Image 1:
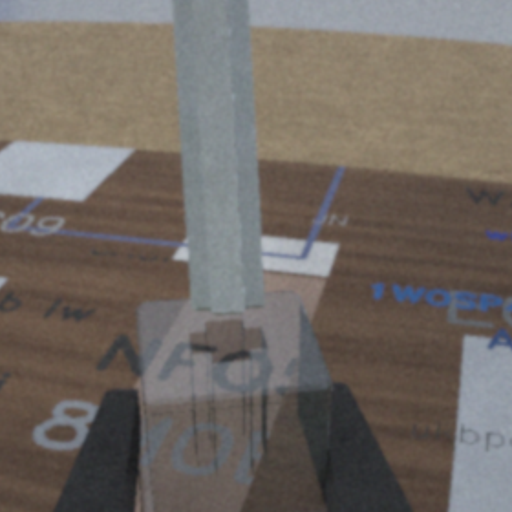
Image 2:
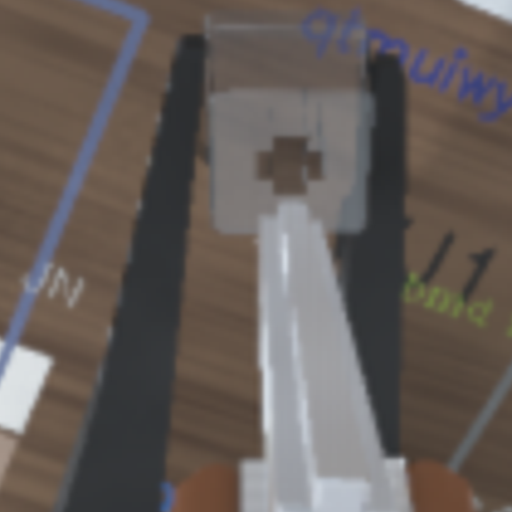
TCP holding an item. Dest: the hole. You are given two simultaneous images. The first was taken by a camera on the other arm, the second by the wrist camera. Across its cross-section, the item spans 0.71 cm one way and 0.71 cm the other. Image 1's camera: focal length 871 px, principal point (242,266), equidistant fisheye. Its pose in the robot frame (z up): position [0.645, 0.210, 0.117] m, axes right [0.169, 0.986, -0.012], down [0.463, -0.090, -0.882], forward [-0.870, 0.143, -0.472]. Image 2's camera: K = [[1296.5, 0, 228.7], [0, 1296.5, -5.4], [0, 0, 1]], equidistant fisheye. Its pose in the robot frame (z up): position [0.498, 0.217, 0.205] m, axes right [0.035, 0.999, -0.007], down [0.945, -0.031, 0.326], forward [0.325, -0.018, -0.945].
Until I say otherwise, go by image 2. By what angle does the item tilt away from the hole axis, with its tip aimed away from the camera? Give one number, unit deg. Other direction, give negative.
18
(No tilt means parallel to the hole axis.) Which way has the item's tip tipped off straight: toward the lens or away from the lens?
Away from the lens, by 18°.
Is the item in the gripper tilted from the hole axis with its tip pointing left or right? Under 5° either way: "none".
none
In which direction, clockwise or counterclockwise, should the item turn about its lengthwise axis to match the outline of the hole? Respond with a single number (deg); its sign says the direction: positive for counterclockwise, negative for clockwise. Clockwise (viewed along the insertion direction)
8
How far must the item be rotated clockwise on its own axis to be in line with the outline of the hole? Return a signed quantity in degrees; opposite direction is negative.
-8
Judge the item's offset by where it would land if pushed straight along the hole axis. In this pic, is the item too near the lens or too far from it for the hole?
Too far
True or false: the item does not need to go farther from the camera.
True
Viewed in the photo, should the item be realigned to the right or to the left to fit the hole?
Right
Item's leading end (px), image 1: (228,306)
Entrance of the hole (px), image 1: (227,340)
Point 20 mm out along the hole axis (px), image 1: (223,168)
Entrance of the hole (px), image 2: (290,165)
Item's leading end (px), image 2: (289,231)
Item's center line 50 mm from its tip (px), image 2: (309,371)
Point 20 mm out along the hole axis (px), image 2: (297,252)
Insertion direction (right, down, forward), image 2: [0.01, -0.35, 0.94]
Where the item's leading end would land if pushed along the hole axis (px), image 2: (286,200)
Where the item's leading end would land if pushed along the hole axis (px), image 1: (230,366)
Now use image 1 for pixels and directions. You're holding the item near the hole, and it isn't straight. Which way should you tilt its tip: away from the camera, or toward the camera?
away
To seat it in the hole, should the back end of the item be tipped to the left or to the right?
right
